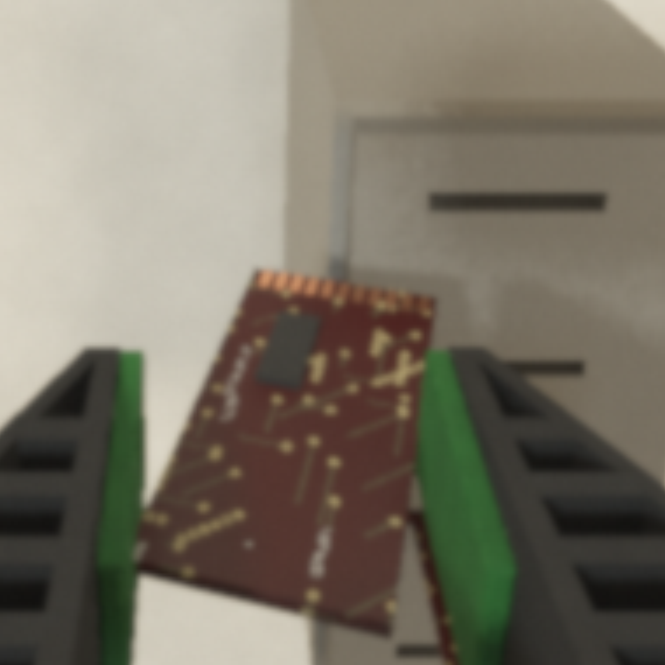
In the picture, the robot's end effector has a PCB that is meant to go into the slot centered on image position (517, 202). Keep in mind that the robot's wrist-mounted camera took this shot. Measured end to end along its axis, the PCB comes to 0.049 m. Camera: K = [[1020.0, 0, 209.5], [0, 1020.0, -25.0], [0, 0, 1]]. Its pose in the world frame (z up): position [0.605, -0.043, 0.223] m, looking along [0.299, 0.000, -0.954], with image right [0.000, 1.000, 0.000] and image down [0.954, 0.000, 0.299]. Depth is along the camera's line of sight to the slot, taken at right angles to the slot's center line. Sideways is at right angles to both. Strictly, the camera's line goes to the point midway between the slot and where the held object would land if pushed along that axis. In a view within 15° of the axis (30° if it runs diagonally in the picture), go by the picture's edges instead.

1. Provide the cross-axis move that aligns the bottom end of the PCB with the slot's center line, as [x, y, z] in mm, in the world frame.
[-4.7, 25.7, 0.0]
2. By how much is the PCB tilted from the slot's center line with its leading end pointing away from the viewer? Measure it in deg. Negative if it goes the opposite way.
8
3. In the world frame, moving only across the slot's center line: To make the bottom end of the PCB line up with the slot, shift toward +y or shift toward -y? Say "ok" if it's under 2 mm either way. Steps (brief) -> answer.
Move to the right ≈ 25.6 mm, along [-0.37, 0.93, 0.00]
Move away from the viewer ≈ 5.2 mm, along [0.93, 0.37, 0.00]
y: 25.6 × 0.93 + 5.2 × 0.37 = 25.7 mm
Answer: +y
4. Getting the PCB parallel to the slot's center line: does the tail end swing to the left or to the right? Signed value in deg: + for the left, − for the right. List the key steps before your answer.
Leading end at (343, 286)
30 mm back along its center line: (296, 447)
If it were straight, that would be at (381, 462)
The difference has a component of 73.6 px to the left
At about 9.79 px/mm, that's 73.6 / 9.79 = 7.5 mm
Its tail end leans asin(7.5 / 30) = 14° that way, so its leading end points to the right
Answer: -14
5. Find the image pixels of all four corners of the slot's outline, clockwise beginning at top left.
(429, 193), (607, 193), (605, 212), (427, 212)
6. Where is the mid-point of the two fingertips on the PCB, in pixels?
(282, 409)
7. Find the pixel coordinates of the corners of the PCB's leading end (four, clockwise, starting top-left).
(255, 267), (437, 296), (436, 307), (255, 277)
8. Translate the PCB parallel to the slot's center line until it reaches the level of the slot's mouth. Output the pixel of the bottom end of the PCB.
(332, 232)
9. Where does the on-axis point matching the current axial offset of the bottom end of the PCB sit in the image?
(546, 255)
